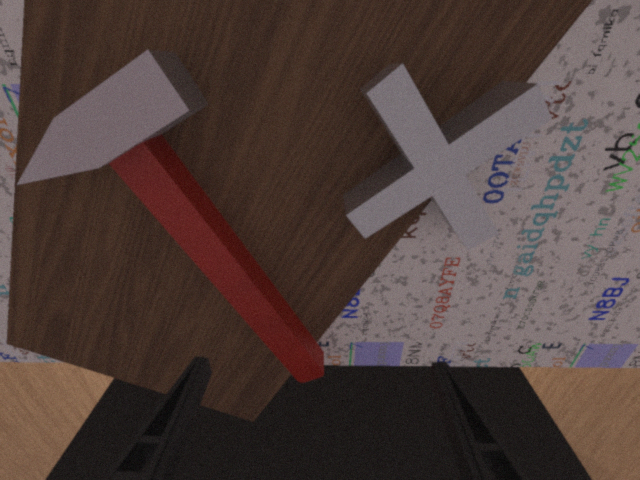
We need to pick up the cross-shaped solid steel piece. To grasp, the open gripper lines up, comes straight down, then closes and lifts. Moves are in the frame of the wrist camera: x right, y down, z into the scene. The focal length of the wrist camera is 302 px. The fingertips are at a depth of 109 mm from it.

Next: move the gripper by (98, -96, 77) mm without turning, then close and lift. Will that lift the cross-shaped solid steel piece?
No.
